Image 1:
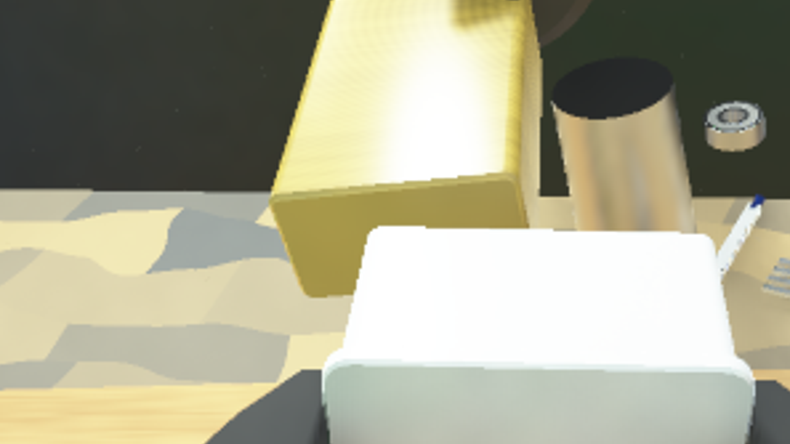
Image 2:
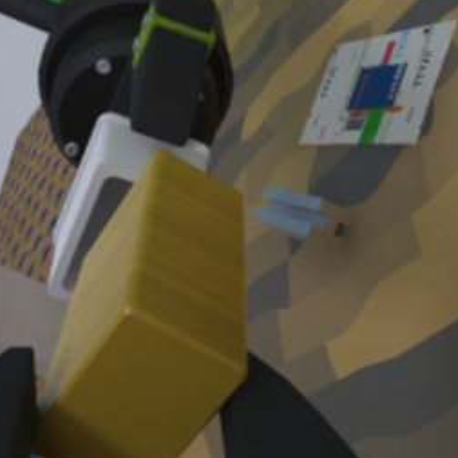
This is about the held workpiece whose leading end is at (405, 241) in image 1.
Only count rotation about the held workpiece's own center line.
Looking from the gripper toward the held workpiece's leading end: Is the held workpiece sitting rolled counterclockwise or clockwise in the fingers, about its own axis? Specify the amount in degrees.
Clockwise, 29 degrees
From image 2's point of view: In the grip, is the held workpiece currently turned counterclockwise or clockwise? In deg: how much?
Clockwise, 29 degrees
